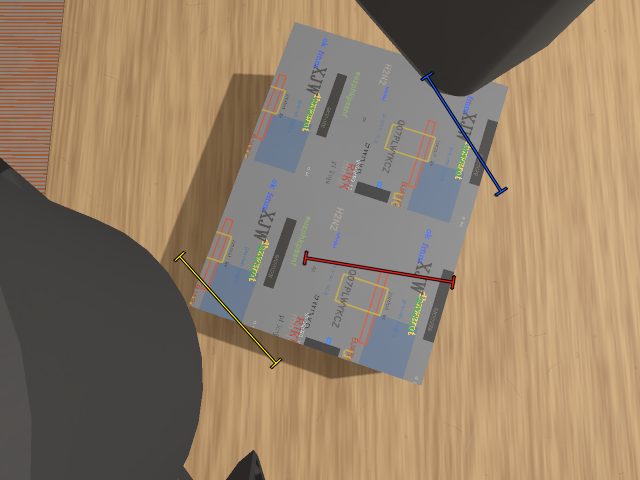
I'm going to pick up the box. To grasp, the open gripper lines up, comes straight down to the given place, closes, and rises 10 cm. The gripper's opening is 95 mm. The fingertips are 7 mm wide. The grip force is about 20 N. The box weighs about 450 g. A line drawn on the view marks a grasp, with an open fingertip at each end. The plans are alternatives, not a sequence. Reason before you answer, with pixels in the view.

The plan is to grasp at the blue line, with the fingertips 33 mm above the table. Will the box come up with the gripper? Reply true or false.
Open fingertips: (427, 76) and (501, 191)
Way in: clear.
The fingers overlap it by 36 mm from their tips.
They meet a corner or a slope.
That's too steep for friction to hold.
Answer: false

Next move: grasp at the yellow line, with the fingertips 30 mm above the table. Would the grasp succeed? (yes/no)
Open fingertips: (179, 256) and (276, 363)
Way in: clear.
The fingers overlap it by 39 mm from their tips.
They meet a corner or a slope.
That's too steep for friction to hold.
Answer: no
